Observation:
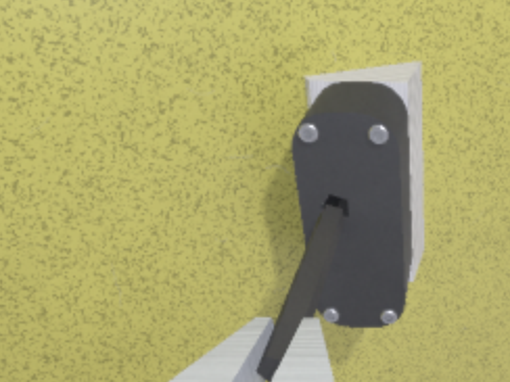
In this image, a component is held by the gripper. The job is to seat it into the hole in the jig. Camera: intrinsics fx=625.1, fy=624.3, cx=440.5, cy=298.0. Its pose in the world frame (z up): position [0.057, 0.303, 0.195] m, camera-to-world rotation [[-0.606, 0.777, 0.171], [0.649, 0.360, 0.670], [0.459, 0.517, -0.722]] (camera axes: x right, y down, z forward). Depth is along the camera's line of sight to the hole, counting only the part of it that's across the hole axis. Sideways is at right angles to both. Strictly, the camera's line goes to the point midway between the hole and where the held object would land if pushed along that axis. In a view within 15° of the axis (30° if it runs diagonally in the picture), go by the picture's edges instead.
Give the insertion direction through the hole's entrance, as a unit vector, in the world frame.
[-0.34, 0.36, -0.87]
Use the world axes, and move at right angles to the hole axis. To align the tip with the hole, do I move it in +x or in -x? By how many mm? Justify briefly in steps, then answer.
Move right ≈ 0.0 mm, along [-0.24, 0.86, 0.45]
Move away from the camera ≈ 0.4 mm, along [0.91, 0.36, -0.20]
x: 0.0 × -0.24 + 0.4 × 0.91 = 0.4 mm
Answer: +x, 0.4 mm
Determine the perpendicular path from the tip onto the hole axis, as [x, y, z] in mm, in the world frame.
[0.4, 0.2, -0.1]
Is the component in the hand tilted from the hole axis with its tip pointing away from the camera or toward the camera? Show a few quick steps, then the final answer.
If it were straight, the component would be seen about 31° from end-on
It's seen about 28° from end-on
Its rear end leans 31 - 28 = 3° toward the camera, so its tip points away from the camera
Answer: away
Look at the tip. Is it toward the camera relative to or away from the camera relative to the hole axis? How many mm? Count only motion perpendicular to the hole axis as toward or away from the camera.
toward, 0.4 mm
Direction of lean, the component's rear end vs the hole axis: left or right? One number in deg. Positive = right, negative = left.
1
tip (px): (332, 216)
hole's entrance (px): (335, 207)
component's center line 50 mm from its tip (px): (294, 318)
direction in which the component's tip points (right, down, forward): [0.02, -0.56, 0.83]
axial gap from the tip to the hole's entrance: 6.0 mm
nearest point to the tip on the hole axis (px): (331, 217)
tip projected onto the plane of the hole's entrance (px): (336, 206)
